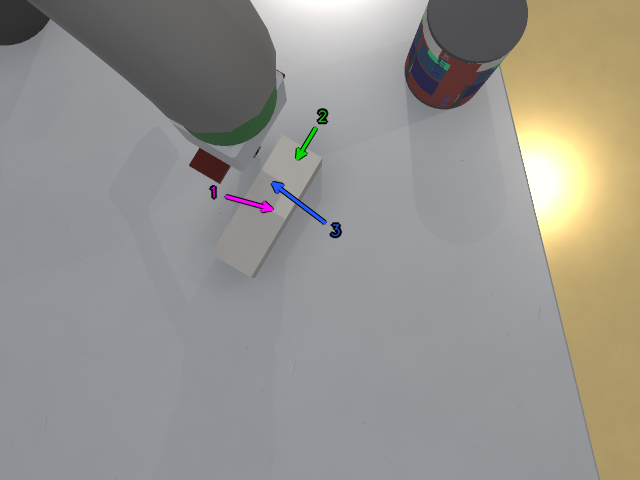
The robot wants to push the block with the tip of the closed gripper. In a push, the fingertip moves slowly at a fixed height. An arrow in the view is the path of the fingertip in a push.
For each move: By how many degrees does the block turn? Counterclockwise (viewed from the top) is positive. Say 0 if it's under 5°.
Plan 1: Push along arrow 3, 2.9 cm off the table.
26
